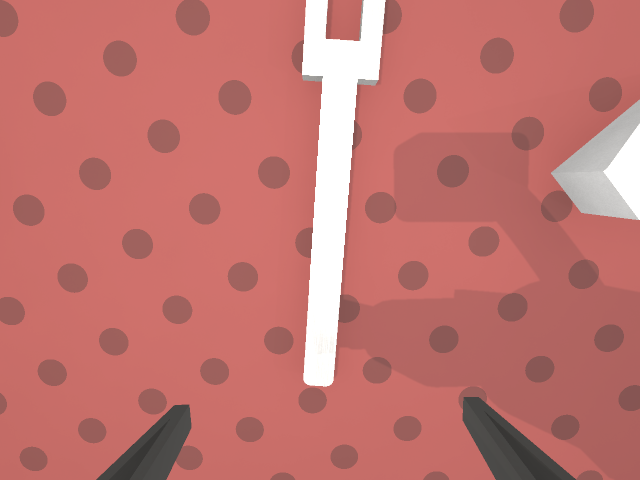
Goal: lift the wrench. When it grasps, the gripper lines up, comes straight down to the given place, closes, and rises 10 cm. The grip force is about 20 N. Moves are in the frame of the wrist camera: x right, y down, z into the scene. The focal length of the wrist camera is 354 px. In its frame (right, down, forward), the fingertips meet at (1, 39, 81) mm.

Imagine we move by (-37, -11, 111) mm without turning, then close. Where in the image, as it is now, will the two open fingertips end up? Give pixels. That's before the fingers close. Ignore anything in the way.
(196, 293) and (310, 290)

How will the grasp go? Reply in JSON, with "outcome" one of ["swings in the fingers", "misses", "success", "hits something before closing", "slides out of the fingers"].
{"outcome": "hits something before closing"}

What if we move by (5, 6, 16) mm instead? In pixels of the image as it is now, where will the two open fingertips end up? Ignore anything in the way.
(230, 407) and (457, 401)

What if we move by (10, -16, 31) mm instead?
(259, 314) and (455, 309)
